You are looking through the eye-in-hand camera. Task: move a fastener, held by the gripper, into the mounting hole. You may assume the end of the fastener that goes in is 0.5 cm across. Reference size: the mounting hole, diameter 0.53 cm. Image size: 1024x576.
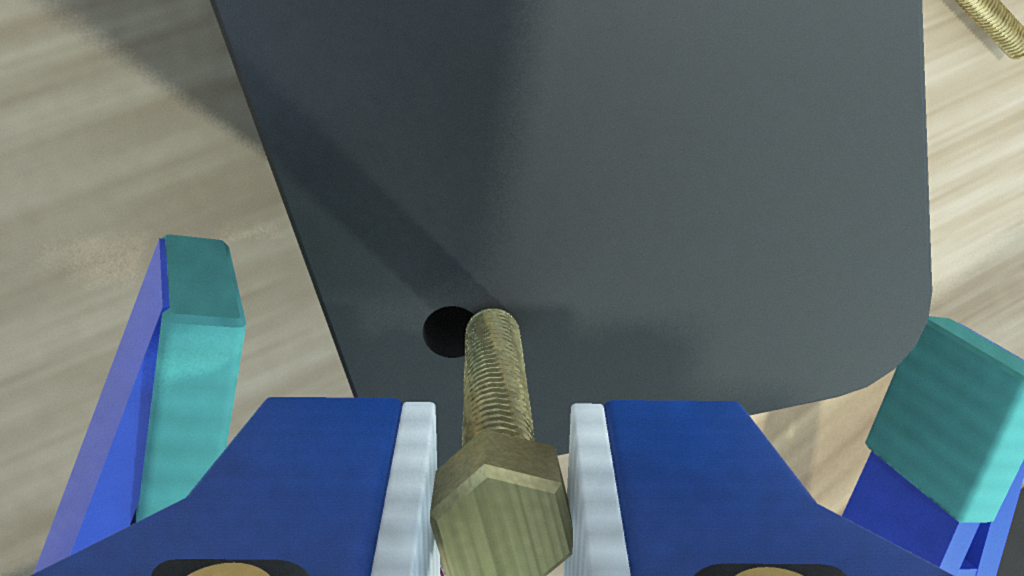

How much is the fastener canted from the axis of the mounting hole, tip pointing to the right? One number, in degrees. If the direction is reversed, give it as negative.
0
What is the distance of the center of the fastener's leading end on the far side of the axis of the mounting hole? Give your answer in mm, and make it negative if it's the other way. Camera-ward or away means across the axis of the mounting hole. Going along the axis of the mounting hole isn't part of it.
-0.2
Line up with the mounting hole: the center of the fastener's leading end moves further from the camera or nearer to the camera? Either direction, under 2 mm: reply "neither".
neither
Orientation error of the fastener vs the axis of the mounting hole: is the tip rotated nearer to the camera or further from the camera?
further
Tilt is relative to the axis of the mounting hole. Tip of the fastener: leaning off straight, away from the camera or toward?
Away
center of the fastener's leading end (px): (492, 332)
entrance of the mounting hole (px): (452, 332)
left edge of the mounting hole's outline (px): (422, 332)
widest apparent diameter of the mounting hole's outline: 59 px
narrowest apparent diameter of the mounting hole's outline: 52 px
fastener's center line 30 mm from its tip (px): (502, 512)
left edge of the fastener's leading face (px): (465, 332)
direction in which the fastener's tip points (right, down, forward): [-0.04, -0.31, 0.95]
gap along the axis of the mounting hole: 0.5 mm
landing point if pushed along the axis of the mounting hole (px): (492, 330)
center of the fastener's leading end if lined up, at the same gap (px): (452, 334)
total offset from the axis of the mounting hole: 3.6 mm
